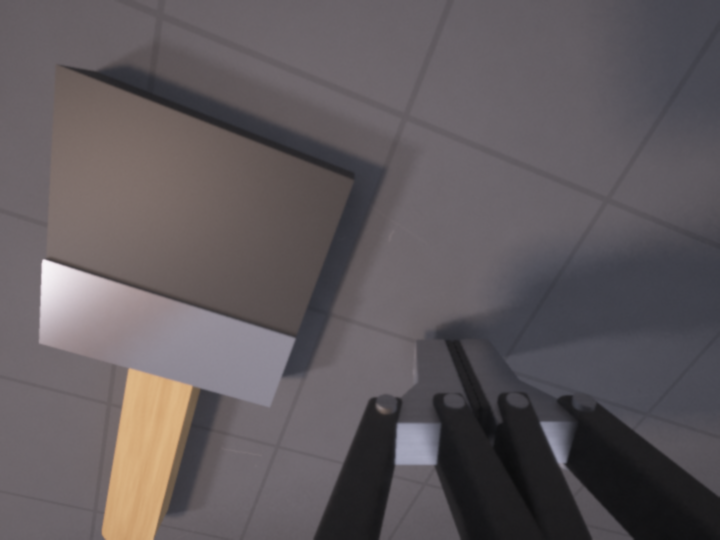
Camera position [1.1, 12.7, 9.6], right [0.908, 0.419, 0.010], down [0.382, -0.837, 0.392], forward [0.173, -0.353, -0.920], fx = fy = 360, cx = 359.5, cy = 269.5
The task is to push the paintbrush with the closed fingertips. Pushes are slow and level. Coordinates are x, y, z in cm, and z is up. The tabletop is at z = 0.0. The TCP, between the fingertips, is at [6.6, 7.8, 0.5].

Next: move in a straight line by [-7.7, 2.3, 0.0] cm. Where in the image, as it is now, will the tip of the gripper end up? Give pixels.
[228, 180]

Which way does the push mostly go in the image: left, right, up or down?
left

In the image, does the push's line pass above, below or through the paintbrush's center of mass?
Above it

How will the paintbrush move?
It slides, and turns counterclockwise by about 30° (seen from above).
